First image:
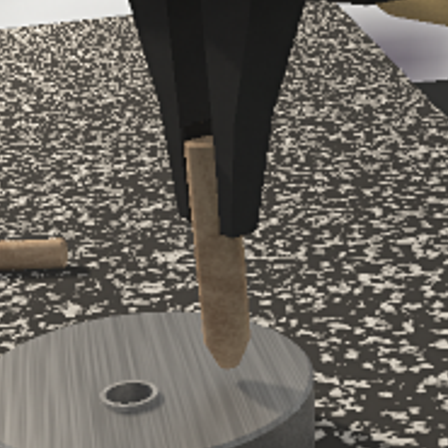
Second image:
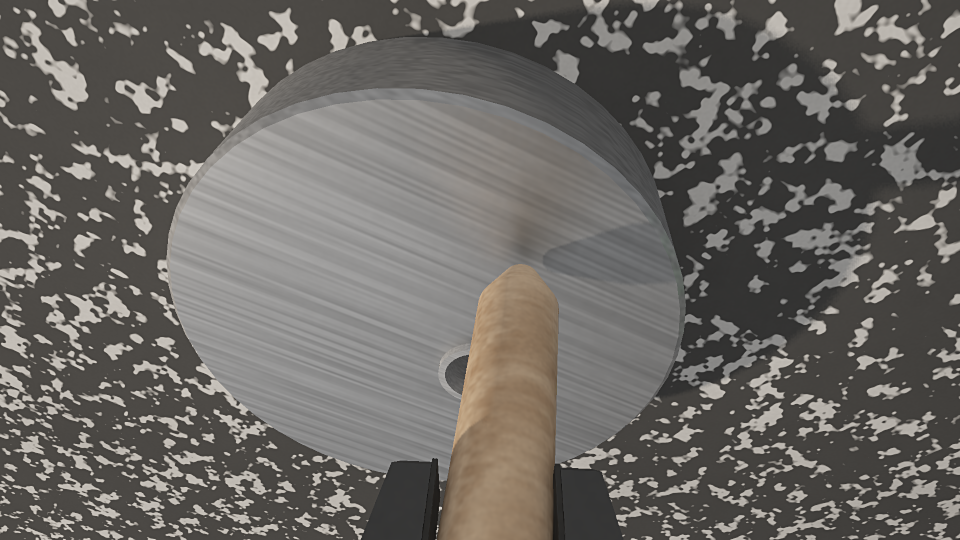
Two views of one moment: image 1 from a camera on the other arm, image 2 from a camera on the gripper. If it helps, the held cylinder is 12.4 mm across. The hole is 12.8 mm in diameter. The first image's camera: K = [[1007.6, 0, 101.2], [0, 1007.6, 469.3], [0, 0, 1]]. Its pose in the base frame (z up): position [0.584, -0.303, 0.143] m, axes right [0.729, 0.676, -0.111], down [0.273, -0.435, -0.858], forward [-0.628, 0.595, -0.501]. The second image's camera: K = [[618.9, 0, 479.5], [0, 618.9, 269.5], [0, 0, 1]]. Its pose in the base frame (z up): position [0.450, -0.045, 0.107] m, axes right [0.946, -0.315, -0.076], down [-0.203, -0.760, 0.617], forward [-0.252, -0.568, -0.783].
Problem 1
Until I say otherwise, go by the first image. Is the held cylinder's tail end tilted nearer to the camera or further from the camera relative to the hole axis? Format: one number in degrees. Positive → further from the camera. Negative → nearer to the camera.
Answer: 2
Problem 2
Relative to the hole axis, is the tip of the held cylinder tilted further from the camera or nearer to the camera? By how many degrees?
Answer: 2° nearer
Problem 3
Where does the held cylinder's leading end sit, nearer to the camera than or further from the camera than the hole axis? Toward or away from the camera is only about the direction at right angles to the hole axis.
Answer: Further
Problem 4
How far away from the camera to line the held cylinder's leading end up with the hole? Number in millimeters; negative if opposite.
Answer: -7.5
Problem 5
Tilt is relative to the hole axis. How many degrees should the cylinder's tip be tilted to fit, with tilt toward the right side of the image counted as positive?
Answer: -2°
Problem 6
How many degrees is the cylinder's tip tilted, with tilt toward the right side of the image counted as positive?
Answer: 2°
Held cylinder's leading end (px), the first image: (229, 364)
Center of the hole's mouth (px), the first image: (128, 392)
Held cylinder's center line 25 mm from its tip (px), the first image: (221, 275)
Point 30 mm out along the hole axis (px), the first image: (117, 285)
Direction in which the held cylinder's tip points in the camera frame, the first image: [0.14, 0.87, 0.47]
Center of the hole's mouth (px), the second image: (477, 377)
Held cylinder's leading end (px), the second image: (521, 277)
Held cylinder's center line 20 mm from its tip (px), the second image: (512, 368)
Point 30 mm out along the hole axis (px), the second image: (462, 521)
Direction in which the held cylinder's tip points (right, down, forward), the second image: [0.12, -0.62, 0.77]
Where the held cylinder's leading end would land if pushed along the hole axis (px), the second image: (521, 269)
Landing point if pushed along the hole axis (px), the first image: (229, 372)
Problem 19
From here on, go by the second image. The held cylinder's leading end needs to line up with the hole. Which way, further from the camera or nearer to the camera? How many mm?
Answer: 27.5 mm further
